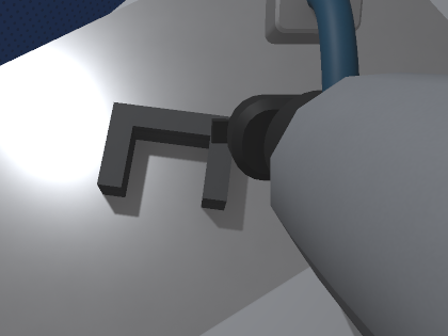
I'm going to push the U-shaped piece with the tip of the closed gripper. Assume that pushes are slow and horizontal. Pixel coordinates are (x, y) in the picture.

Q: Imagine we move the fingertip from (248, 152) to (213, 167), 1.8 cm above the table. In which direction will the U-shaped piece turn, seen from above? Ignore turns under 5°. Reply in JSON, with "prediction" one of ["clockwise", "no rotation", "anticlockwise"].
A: {"prediction": "clockwise"}
